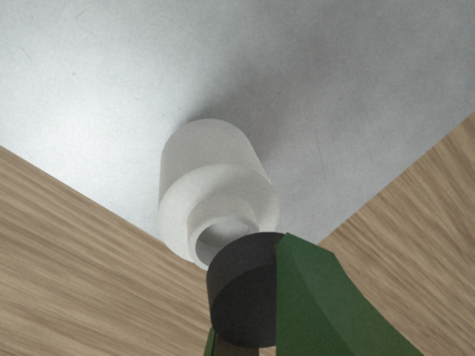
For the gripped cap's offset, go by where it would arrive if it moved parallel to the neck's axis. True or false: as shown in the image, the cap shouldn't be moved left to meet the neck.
False
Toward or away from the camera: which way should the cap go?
Away from the camera
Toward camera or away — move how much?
5.4 mm away from the camera.
